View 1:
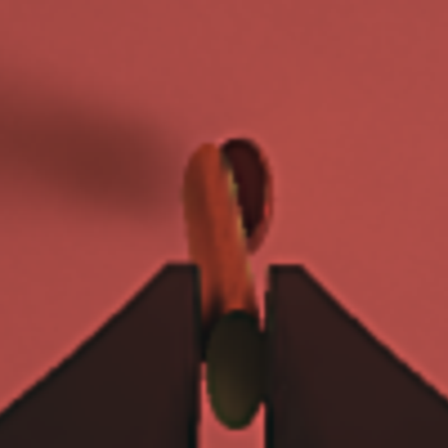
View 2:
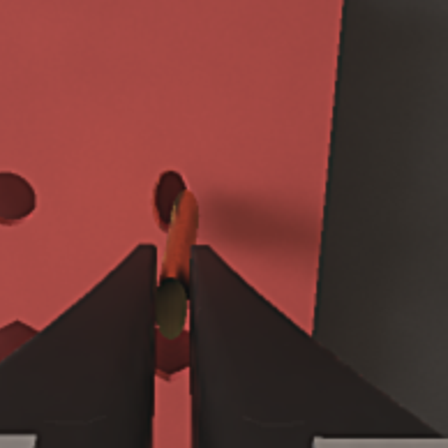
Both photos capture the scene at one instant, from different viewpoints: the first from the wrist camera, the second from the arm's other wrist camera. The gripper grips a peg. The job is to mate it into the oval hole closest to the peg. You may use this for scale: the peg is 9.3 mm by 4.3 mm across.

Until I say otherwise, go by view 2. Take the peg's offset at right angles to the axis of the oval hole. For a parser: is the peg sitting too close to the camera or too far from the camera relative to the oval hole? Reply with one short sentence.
It is too far from the camera.

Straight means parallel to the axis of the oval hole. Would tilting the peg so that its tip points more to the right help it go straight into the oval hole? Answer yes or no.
no

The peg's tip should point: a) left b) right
a

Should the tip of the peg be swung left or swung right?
It should be swung left.

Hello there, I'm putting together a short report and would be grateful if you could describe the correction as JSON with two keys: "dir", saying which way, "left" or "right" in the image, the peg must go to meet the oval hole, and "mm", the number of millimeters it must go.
{"dir": "left", "mm": 2}

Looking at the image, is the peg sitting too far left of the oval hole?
No

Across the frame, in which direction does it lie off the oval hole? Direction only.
right
